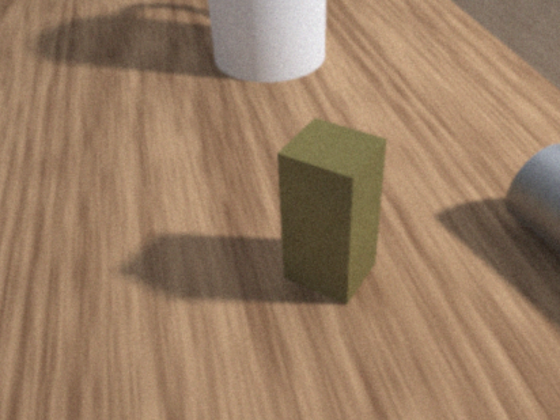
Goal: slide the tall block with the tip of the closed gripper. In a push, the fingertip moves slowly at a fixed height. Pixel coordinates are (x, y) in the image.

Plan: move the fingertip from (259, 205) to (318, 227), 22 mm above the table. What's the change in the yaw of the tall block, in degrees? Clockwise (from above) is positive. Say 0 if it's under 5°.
0

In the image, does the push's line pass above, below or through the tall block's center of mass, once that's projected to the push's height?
Through it

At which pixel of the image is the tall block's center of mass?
(331, 213)
